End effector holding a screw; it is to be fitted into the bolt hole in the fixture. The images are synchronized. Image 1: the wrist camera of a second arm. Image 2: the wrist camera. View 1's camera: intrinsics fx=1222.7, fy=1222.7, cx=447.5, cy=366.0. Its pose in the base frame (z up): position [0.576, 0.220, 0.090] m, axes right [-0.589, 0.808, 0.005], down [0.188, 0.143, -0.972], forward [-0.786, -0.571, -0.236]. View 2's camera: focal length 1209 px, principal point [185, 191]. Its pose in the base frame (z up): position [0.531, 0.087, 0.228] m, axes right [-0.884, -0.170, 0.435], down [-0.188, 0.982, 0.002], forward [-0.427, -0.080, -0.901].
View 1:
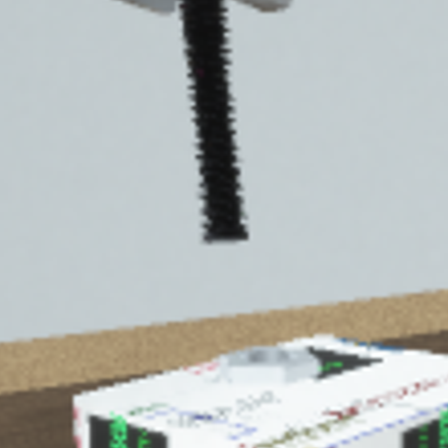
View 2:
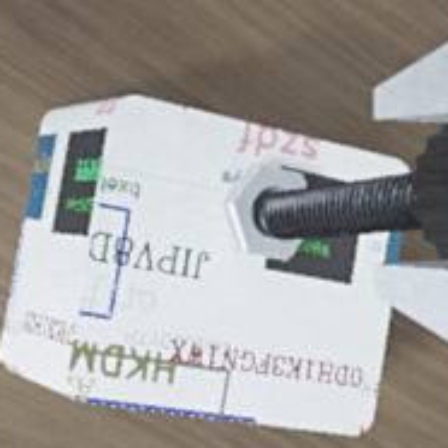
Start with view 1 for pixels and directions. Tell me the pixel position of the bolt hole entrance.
[268, 356]

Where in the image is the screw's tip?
[226, 240]

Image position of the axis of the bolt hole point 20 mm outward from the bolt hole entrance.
[264, 243]

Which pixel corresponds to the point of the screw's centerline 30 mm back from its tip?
[207, 53]

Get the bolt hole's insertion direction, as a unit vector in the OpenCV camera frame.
[0.00, 0.97, 0.24]

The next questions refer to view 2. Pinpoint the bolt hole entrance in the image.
[274, 212]

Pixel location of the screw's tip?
[280, 216]

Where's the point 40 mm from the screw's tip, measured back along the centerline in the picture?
[440, 198]

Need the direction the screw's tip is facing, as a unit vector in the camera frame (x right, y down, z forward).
[-0.44, 0.08, 0.90]

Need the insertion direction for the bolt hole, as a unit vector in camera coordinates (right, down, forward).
[-0.43, 0.00, 0.90]

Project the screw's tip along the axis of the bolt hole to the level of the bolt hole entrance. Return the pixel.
[217, 213]

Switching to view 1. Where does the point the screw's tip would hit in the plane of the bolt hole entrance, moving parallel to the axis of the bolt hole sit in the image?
[231, 370]

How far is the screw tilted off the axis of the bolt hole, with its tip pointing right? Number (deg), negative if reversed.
3

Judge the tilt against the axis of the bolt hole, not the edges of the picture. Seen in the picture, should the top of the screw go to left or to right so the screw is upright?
right

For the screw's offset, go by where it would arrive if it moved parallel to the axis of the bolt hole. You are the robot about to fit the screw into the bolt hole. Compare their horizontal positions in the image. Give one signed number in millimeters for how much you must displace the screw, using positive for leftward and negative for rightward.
-6.4 mm

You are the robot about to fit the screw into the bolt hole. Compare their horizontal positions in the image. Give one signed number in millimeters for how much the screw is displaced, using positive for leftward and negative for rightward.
+6.4 mm

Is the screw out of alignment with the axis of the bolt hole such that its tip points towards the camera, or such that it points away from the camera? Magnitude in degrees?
Towards, 3 degrees

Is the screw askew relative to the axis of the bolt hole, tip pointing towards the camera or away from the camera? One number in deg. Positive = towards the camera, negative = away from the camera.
3

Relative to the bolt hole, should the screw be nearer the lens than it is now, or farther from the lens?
Farther

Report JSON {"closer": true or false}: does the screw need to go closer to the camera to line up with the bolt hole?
{"closer": false}

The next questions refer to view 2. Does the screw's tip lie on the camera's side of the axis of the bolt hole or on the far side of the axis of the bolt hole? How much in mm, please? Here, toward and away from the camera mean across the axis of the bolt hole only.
Camera's side, 11.5 mm

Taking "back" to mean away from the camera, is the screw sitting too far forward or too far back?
too far forward
